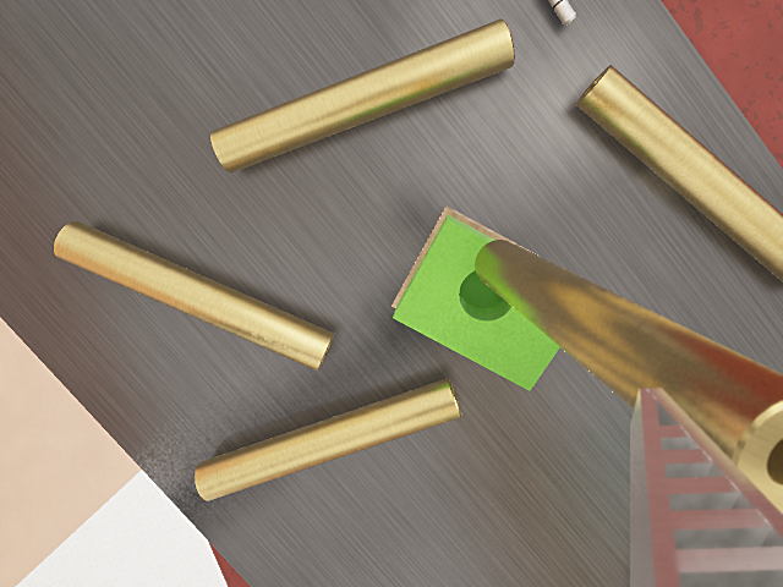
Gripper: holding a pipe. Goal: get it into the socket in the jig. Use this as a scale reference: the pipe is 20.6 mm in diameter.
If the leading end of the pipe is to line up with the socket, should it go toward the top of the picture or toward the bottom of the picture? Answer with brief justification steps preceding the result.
Leading end at (498, 263), socket at (487, 294)
Gap along the axis ≈ 6.0 mm
Pushed straight in, it lands at (496, 260)
Its miss has a component of 34.5 px toward the top of the picture
Scale that way ≈ 2.18 px/mm
Offset = 34.5 / 2.18 = 15.8 mm
=> Down
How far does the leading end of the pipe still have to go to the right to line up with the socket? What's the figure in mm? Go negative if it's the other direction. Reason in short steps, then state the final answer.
Leading end at (498, 263), socket at (487, 294)
Gap along the axis ≈ 6.0 mm
Pushed straight in, it lands at (496, 260)
Its miss has a component of 7.8 px to the right
Scale that way ≈ 2.28 px/mm
Offset = 7.8 / 2.28 = 3.4 mm
=> -3.4
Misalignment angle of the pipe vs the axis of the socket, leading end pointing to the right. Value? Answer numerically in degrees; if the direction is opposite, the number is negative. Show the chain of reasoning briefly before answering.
Leading end at (498, 263)
50 mm back along its center line: (547, 295)
If it were straight, that would be at (513, 294)
The difference has a component of 34.3 px to the right
At about 3.1 px/mm, that's 34.3 / 3.1 = 11.1 mm
Its rear end leans asin(11.1 / 50) = 13° that way, so its leading end points to the left
=> -13
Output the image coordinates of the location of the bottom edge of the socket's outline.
(485, 321)
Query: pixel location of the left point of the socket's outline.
(459, 293)
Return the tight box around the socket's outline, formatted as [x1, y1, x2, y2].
[459, 267, 515, 320]
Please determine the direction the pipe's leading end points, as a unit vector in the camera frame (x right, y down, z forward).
[-0.11, -0.27, 0.96]
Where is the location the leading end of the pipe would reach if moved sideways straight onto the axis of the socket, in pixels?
(488, 298)
